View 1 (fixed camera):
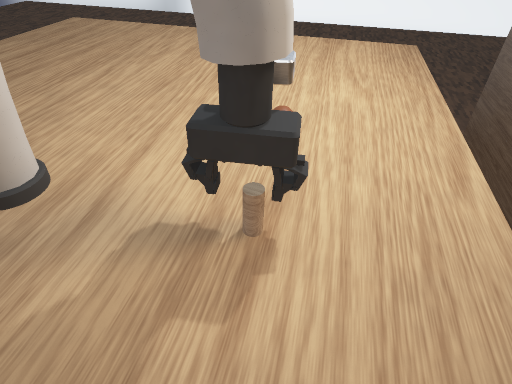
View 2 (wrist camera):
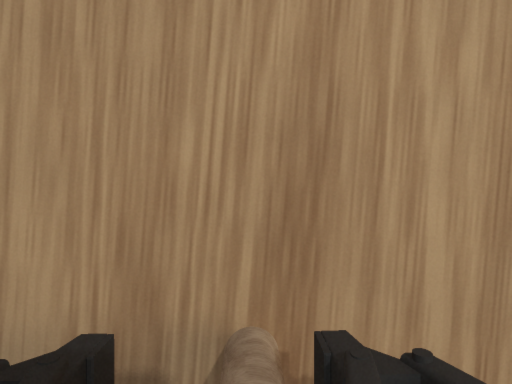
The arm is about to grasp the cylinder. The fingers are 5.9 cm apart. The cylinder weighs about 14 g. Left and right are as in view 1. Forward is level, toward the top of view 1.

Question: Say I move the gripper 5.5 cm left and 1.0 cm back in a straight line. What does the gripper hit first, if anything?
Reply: The cylinder
